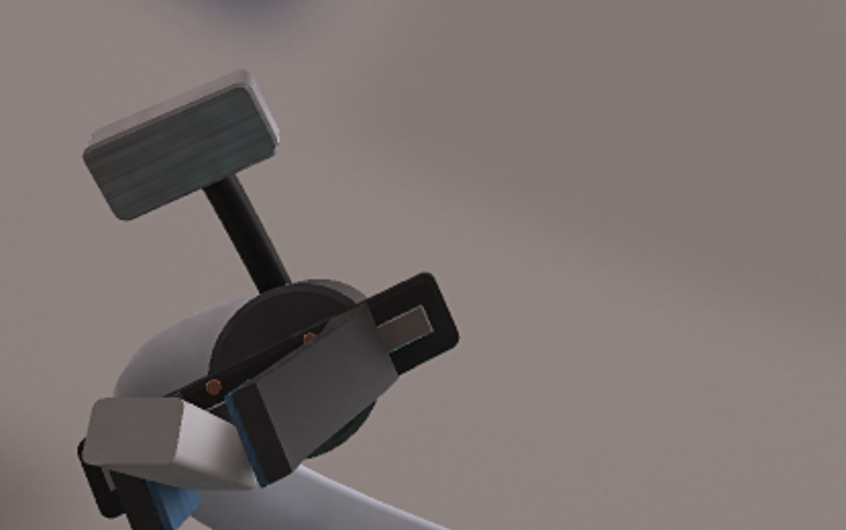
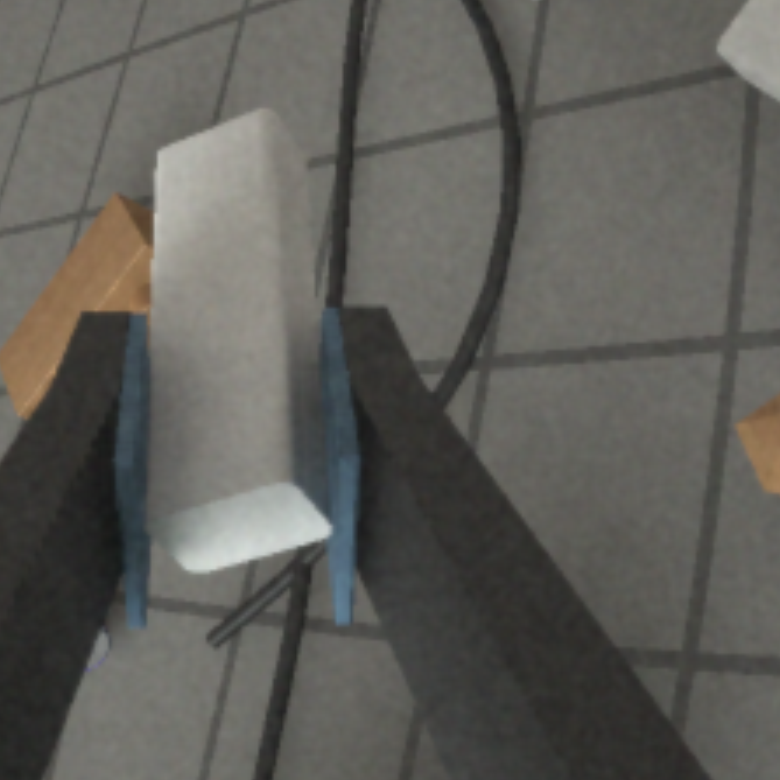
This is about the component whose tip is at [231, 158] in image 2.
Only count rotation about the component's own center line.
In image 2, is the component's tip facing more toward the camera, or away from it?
Away

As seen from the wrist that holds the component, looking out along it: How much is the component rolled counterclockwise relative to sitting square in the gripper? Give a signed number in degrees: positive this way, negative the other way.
26.6

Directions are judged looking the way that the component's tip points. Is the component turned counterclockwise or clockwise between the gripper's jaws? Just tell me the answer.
Counterclockwise

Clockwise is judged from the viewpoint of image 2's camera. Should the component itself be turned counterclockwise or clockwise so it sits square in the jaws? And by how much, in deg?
Clockwise, 26.6°
